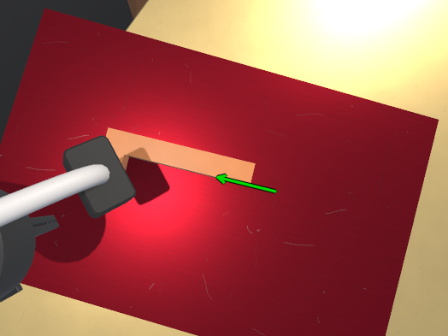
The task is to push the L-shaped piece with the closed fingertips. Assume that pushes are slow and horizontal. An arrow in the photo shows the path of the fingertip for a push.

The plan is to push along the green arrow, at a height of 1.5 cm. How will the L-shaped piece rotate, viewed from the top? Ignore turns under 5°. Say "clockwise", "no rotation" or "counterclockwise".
no rotation
